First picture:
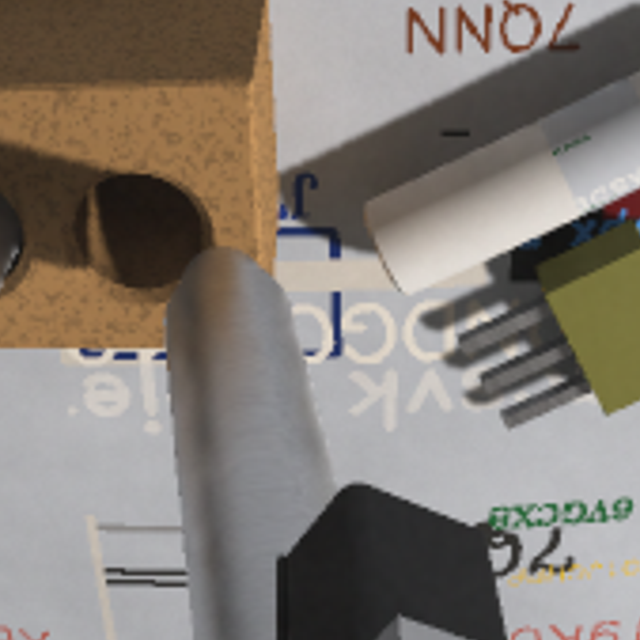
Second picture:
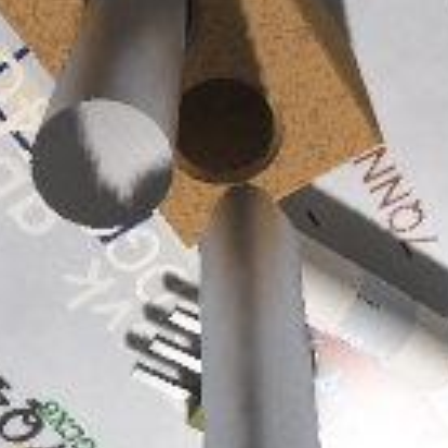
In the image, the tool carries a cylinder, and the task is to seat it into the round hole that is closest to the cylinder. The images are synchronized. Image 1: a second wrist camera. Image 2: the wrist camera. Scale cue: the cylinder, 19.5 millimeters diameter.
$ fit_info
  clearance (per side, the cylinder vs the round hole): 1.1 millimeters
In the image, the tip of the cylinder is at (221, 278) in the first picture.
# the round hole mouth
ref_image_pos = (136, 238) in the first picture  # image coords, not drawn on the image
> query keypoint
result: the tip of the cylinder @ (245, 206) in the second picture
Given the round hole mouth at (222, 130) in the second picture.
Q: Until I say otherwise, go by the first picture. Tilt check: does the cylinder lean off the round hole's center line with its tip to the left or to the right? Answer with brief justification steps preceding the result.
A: Tip at (221, 278)
50 mm back along its center line: (258, 493)
If it were straight, that would be at (190, 474)
The difference has a component of 70.8 px to the right
At about 8.17 px/mm, that's 70.8 / 8.17 = 8.7 mm
Its back end leans asin(8.7 / 50) = 10° that way, so its tip points to the left
Answer: left

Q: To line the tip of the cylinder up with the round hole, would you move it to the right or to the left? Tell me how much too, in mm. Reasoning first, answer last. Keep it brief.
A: Tip at (221, 278), round hole at (136, 238)
Gap along the axis ≈ 7.6 mm
Pushed straight in, it lands at (225, 256)
Its miss has a component of 90.1 px to the right
Scale that way ≈ 6.1 px/mm
Offset = 90.1 / 6.1 = 14.8 mm
Answer: left, 14.8 mm
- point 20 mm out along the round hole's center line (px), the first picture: (118, 298)
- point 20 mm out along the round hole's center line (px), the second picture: (222, 172)
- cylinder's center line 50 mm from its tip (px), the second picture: (257, 387)
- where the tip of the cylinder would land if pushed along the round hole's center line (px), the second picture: (244, 190)
